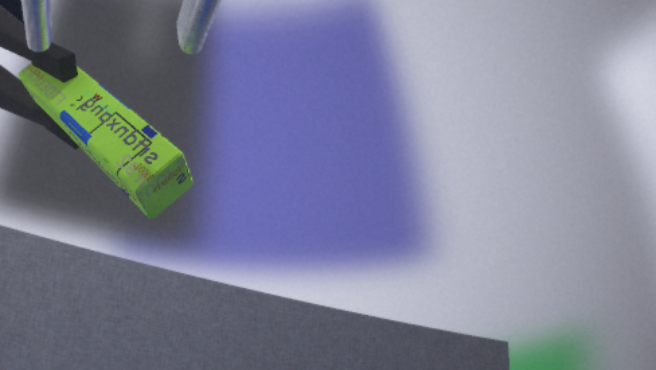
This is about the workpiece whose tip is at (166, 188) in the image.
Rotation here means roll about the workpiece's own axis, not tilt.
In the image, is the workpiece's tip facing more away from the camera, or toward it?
toward

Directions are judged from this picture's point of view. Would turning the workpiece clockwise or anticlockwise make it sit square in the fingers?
clockwise

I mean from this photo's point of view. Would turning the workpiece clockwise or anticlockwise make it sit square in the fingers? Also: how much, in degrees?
clockwise, 19°
